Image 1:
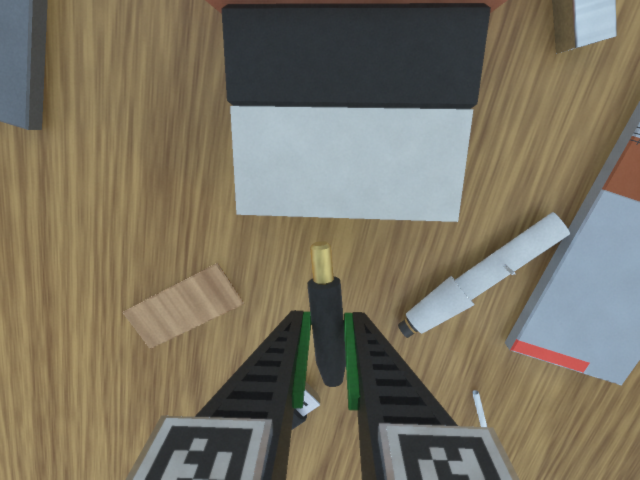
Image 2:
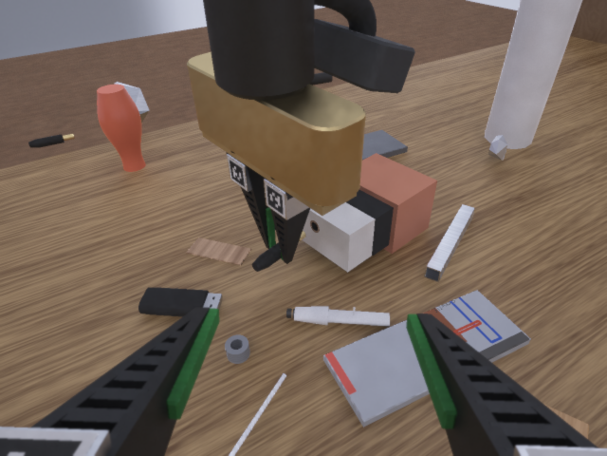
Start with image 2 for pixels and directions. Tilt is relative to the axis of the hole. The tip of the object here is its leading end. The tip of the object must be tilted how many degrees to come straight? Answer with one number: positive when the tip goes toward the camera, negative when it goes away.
+4°
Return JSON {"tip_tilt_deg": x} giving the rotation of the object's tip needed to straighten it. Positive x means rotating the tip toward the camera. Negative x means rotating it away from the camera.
{"tip_tilt_deg": 4}
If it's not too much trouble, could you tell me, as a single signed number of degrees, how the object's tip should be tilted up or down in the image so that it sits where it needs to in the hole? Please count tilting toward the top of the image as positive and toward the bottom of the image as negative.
-4°
